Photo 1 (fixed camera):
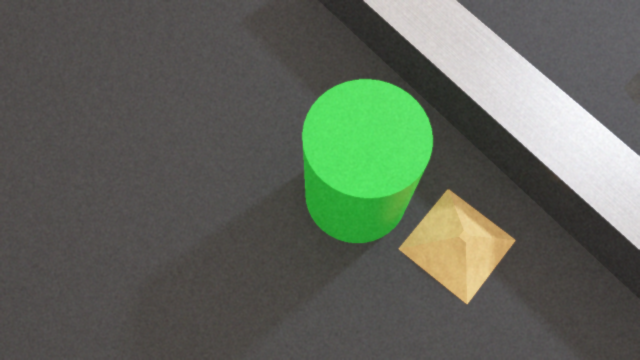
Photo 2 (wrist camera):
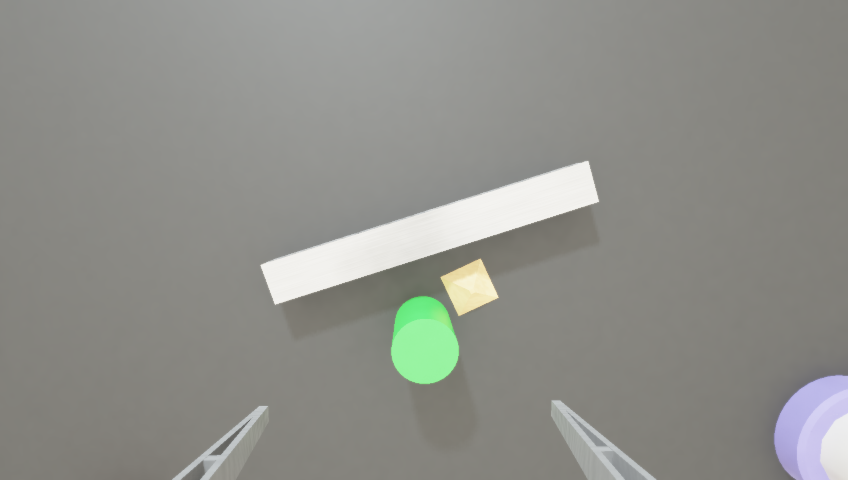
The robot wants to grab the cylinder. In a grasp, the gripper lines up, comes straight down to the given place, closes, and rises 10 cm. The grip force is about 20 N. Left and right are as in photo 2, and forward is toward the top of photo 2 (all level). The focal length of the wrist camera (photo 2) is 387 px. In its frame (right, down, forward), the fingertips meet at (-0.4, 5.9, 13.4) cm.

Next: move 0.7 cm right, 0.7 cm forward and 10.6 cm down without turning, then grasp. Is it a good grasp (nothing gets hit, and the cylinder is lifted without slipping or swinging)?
No
